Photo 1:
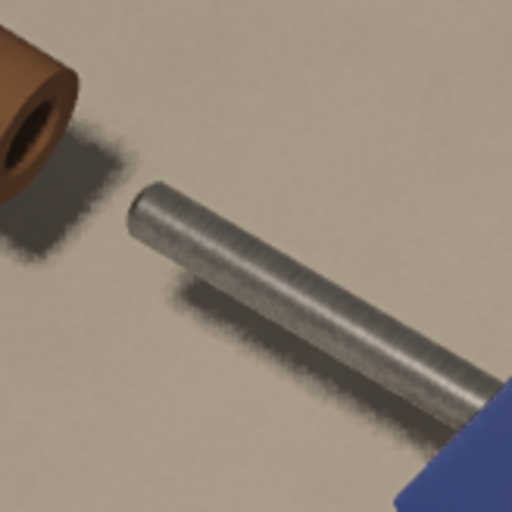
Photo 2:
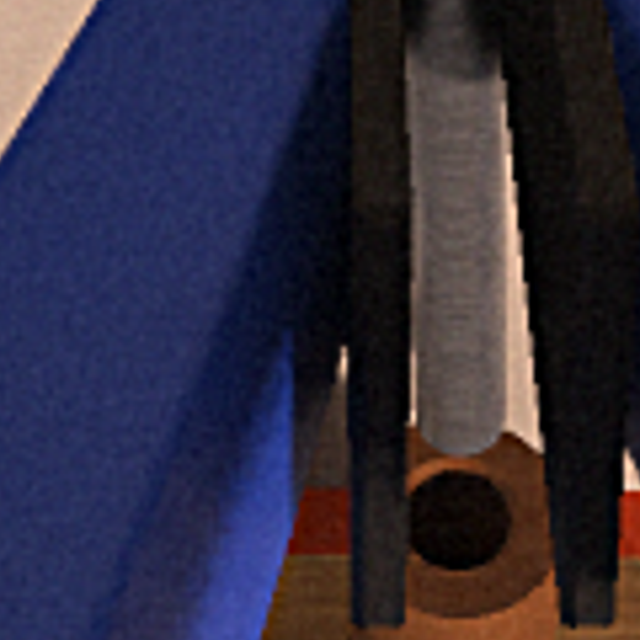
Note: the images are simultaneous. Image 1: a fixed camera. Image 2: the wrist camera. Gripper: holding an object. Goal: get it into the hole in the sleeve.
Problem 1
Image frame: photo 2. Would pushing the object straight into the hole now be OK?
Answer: Yes. It's lined up and straight, so guide it straight in.
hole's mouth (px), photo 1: [32, 137]
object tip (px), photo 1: [138, 204]
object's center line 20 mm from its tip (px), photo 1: [346, 327]
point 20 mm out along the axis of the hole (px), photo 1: [232, 263]
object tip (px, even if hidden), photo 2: [460, 420]
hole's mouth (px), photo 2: [457, 514]
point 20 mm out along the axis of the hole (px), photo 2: [464, 329]
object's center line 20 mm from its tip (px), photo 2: [455, 215]
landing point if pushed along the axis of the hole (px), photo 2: [457, 515]
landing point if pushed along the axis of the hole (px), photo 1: [32, 137]

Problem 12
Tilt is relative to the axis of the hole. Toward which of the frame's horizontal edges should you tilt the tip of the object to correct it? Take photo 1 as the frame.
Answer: Toward the top edge

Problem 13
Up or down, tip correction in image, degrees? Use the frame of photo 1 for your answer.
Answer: Up 2°
